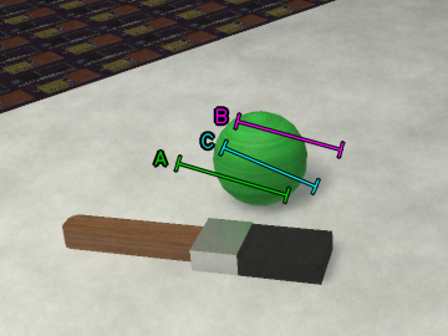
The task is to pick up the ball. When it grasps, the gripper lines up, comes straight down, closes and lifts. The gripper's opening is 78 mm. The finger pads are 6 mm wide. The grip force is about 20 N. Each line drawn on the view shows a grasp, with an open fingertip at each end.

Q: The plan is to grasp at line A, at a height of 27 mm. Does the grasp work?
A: No.
